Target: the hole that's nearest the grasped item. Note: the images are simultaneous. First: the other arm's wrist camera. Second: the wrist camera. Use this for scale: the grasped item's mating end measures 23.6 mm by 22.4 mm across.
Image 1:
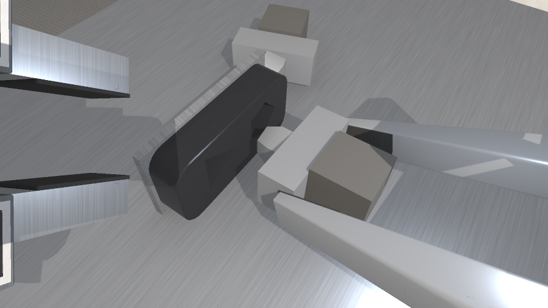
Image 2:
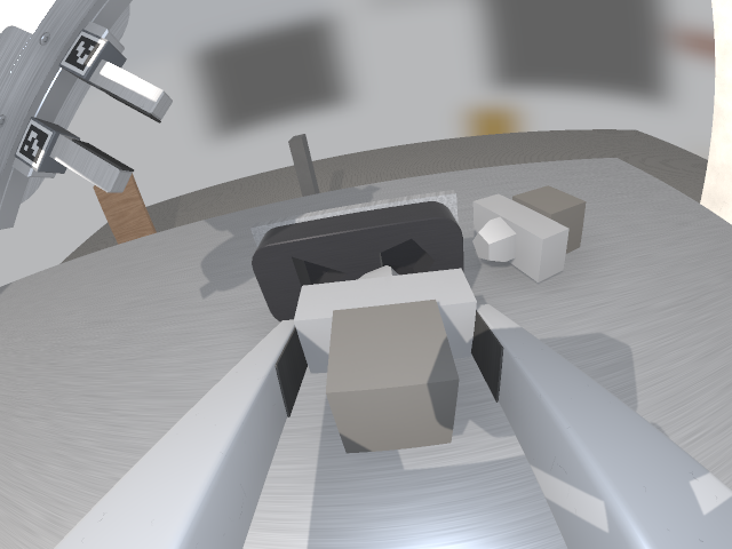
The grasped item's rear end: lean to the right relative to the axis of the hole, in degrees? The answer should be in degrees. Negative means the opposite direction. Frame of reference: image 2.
1
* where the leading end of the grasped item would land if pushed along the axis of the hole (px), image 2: (381, 270)
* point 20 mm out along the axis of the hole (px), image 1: (291, 135)
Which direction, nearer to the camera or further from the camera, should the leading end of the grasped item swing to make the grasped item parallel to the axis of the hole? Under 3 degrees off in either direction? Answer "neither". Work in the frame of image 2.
neither
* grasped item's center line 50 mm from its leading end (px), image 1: (344, 180)
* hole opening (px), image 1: (262, 119)
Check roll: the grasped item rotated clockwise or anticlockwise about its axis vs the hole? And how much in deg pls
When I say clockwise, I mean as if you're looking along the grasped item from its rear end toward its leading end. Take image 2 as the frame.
clockwise, 3 degrees
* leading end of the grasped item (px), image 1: (264, 139)
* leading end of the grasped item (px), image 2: (382, 281)
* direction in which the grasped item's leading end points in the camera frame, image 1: [-0.83, -0.44, 0.34]
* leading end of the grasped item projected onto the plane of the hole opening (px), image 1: (251, 132)
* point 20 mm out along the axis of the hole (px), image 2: (410, 292)
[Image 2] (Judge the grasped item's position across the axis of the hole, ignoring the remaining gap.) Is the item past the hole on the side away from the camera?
Yes
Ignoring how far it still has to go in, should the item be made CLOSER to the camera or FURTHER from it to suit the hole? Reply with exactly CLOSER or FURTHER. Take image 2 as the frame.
CLOSER
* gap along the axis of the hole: 8.9 mm
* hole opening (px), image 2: (405, 264)
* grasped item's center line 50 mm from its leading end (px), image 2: (391, 372)
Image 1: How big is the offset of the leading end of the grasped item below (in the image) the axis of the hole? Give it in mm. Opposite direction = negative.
9.2
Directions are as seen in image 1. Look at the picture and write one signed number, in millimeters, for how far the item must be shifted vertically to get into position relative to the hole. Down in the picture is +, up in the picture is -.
-9.2 mm
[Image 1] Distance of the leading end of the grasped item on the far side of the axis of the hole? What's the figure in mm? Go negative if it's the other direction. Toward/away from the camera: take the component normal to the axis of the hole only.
-5.6
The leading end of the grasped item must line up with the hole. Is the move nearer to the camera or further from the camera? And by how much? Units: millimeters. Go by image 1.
further, 5.6 mm
